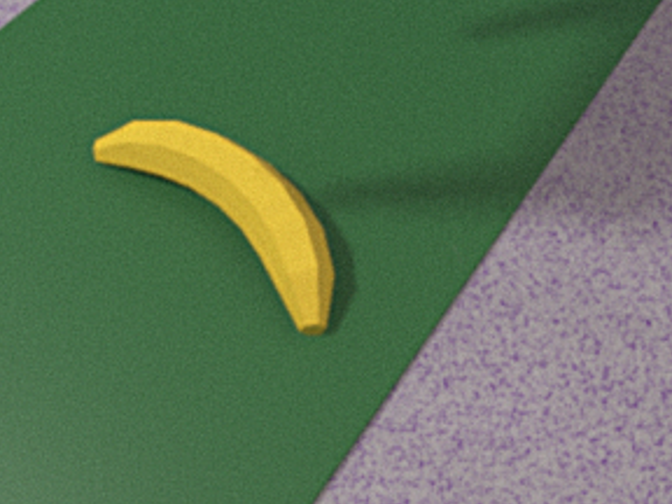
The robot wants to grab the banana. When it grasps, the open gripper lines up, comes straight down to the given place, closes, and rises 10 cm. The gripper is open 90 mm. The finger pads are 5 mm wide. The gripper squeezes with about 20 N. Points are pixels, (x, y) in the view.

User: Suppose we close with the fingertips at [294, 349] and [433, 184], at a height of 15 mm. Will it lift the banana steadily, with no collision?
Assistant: No.
